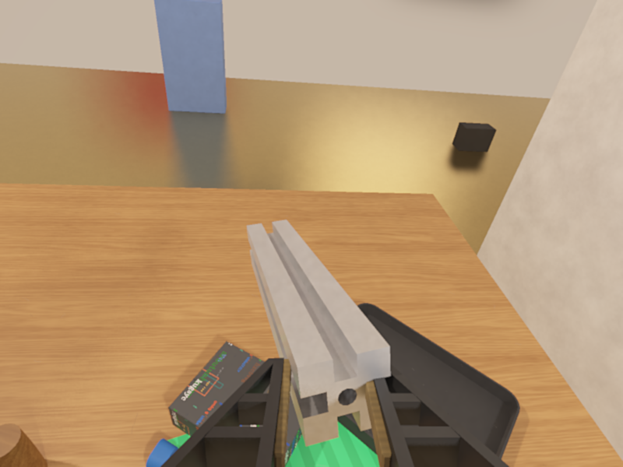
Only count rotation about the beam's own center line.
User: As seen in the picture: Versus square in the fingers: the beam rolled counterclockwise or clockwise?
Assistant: Counterclockwise
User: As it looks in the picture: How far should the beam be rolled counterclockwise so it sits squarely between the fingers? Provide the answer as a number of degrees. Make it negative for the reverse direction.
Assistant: -5
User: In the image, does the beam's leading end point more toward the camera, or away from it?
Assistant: Away
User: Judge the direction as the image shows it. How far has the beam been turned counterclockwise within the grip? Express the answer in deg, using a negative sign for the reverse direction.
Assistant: 5
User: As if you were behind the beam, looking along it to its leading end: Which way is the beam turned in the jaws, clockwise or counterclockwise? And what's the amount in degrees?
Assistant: Counterclockwise, 5 degrees
